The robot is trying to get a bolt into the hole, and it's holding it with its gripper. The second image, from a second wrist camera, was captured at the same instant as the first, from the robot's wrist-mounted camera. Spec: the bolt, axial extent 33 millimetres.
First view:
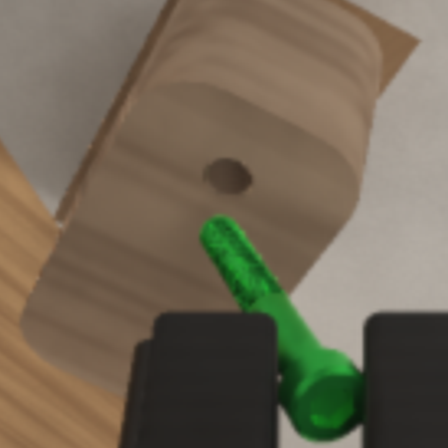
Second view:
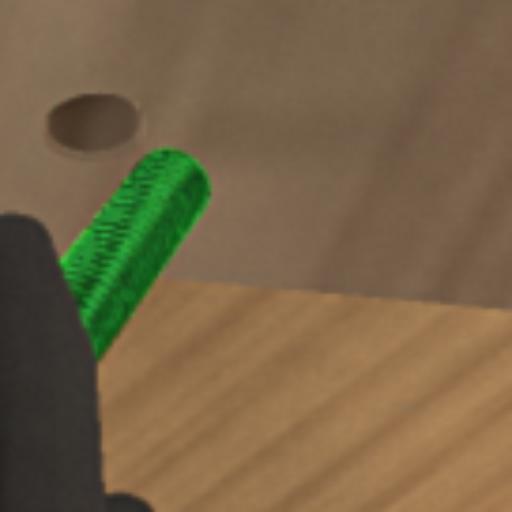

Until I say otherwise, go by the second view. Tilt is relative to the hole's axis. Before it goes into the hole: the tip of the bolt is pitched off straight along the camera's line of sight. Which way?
Away from the lens
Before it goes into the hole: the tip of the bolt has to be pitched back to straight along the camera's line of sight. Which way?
Toward the lens
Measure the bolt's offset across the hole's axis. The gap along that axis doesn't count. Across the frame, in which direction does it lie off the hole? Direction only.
right
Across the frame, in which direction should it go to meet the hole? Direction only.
left
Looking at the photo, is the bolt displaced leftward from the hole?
No
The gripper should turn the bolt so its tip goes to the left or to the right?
So the tip goes to the left.
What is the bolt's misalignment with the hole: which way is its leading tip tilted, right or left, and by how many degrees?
Right, 23 degrees
